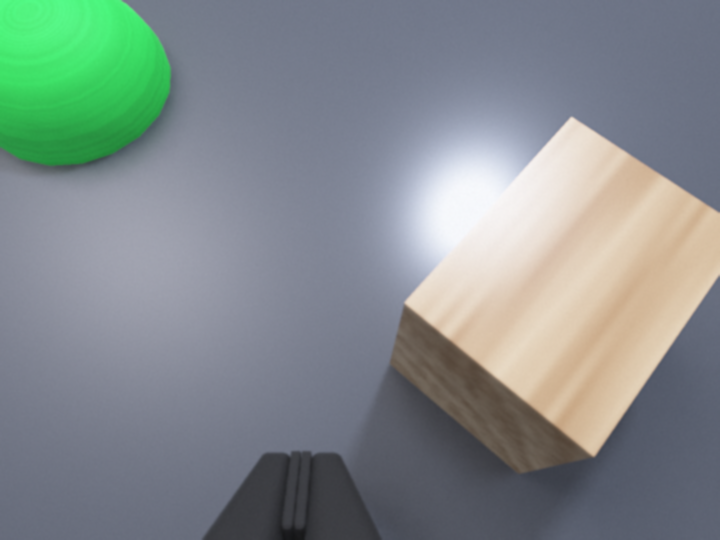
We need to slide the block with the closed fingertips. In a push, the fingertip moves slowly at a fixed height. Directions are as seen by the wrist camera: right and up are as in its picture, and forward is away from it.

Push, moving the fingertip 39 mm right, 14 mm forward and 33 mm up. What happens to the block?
It slides, and turns clockwise by about 10° (seen from above).

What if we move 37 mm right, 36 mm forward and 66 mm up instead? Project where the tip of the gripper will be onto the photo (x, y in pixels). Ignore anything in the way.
(457, 177)

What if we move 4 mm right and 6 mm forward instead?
(323, 468)
